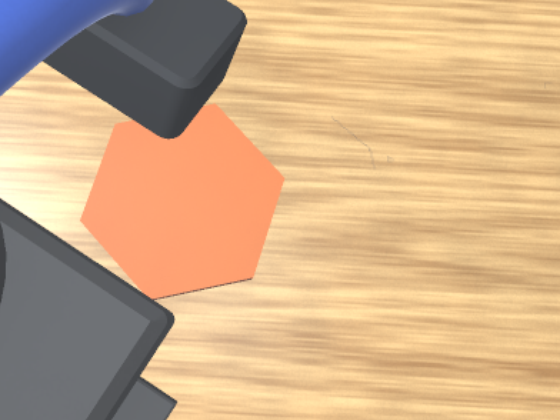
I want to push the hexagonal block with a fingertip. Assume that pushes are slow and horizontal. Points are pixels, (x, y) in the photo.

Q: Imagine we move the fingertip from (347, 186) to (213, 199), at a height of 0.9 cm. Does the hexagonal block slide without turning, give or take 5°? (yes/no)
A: yes
